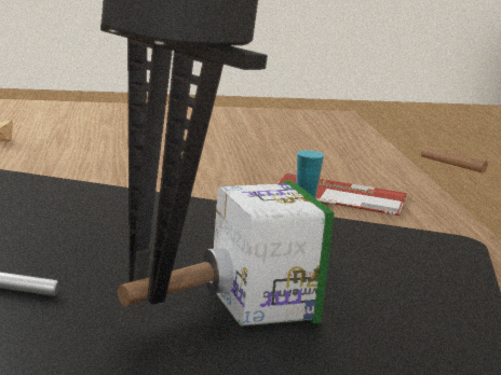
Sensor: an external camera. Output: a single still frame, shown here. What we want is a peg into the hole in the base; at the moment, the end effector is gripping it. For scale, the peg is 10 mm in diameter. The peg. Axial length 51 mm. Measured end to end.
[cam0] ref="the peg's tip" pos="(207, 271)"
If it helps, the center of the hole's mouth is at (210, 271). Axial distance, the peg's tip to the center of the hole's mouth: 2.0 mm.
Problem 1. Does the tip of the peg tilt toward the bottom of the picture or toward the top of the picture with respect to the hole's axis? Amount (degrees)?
up, 9°
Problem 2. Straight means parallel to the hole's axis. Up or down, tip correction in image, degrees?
Down 9°
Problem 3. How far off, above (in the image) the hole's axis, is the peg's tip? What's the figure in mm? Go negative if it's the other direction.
-0.3
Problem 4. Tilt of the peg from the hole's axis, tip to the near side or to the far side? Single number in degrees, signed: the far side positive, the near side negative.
19
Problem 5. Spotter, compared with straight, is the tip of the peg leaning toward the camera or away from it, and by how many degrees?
Away from the camera, 19°
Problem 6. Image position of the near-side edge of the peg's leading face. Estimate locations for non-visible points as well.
(213, 270)
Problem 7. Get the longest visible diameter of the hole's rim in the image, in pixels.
22 px
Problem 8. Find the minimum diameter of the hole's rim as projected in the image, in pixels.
7 px
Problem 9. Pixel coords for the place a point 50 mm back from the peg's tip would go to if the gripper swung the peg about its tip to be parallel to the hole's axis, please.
(110, 279)
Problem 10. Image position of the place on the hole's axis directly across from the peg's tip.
(206, 271)
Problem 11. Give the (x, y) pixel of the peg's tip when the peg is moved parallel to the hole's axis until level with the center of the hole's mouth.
(211, 271)
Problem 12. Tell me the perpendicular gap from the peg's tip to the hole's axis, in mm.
0.9 mm
